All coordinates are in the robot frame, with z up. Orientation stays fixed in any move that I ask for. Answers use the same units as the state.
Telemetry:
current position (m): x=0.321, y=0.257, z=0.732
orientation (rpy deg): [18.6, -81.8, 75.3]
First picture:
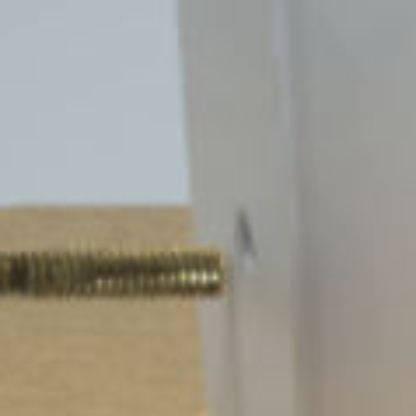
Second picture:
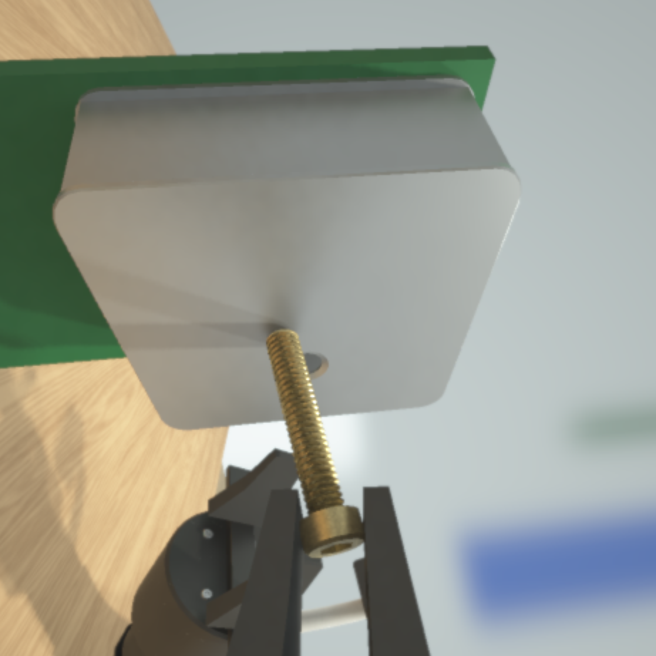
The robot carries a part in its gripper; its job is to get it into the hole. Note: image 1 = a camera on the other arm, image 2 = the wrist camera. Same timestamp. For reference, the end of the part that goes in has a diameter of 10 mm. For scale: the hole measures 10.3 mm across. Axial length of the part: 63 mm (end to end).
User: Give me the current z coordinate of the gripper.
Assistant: 0.732
